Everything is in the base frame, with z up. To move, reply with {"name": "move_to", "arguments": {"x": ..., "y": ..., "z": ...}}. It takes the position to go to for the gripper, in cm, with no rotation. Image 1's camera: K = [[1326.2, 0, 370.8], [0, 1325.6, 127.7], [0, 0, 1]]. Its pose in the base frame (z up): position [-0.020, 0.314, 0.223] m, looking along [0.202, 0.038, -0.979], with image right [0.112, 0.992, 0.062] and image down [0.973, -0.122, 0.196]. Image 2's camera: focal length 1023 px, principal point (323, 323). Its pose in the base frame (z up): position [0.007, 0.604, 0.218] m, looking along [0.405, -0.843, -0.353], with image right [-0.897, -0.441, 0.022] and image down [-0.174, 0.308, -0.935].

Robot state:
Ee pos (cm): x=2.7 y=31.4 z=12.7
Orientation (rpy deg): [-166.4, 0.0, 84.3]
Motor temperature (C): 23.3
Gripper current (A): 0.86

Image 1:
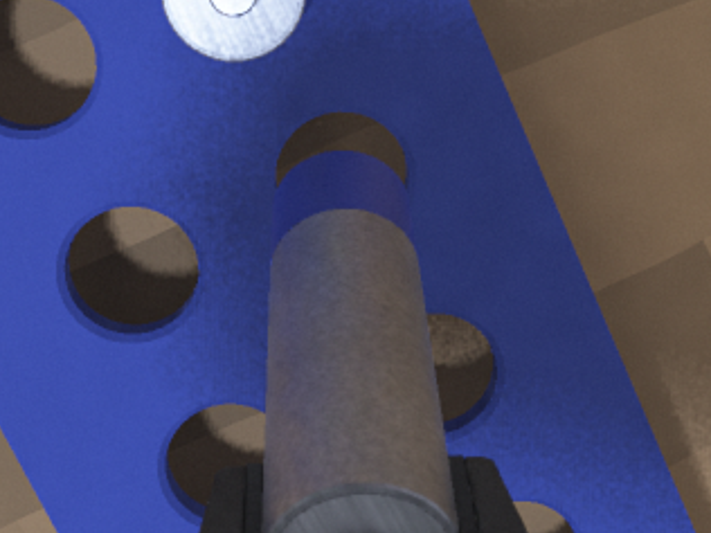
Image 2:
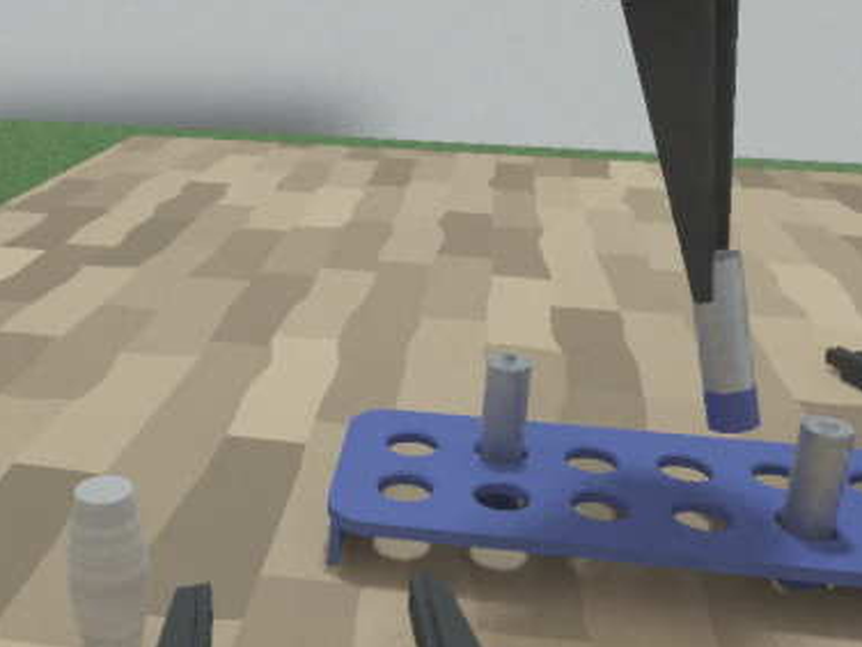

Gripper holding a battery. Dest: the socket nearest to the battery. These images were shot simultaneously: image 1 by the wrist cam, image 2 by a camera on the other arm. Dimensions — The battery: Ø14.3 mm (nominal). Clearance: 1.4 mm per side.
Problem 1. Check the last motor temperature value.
23.3 C

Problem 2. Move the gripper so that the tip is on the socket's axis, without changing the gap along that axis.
{"name": "move_to", "arguments": {"x": 3.1, "y": 31.5, "z": 12.7}}

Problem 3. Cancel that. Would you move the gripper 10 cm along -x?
{"name": "move_to", "arguments": {"x": -7.3, "y": 31.4, "z": 12.7}}
